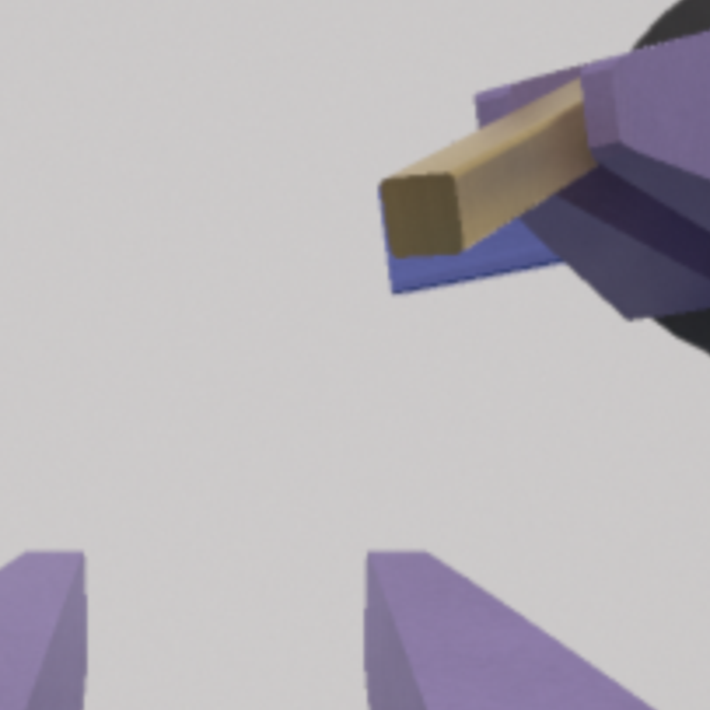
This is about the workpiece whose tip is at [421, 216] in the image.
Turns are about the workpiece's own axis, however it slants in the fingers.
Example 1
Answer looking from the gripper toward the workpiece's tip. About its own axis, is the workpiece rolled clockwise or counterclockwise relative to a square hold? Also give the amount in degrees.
7 degrees counterclockwise
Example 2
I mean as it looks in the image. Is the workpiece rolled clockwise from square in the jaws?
yes
